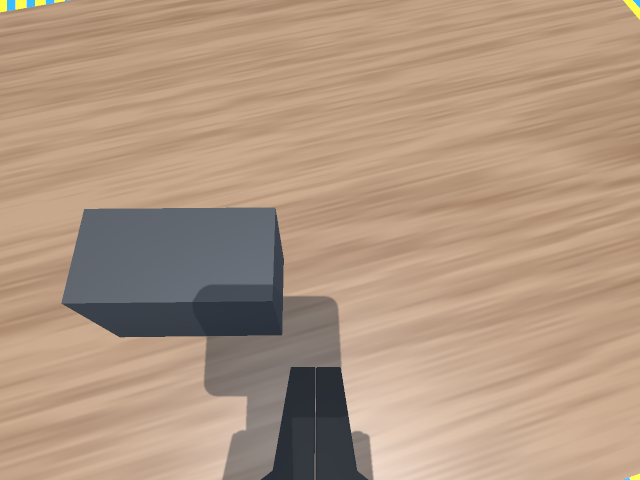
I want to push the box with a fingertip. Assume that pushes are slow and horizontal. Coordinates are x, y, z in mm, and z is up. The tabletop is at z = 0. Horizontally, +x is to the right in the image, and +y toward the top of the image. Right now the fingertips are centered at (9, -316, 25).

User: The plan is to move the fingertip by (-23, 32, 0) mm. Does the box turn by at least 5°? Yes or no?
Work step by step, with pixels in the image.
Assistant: The push goes from (315, 385) to (252, 291).
In the image, it goes mostly up.
The center of mass is at (191, 277).
The push's line passes right of the center of mass.
Pushing up, right of the center of mass, turns it counterclockwise.
Answer: Yes

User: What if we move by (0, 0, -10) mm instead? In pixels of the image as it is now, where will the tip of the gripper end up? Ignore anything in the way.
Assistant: (315, 389)

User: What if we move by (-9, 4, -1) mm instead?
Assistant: (288, 371)
